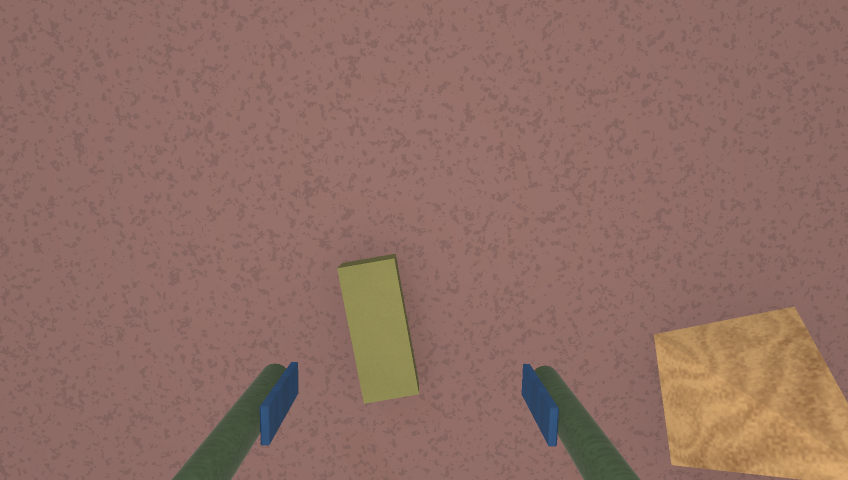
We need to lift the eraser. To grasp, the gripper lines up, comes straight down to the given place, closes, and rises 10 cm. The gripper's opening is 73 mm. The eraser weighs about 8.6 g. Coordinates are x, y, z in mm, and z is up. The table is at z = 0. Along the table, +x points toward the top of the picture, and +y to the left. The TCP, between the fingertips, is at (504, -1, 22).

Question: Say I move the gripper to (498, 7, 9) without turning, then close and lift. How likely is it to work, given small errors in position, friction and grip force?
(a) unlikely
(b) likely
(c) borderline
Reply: c

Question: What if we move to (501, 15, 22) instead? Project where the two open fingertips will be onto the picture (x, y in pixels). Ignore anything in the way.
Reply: (248, 387) and (472, 388)

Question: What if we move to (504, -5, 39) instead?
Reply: (298, 402) and (550, 403)

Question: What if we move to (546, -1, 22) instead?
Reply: (294, 248) and (525, 252)
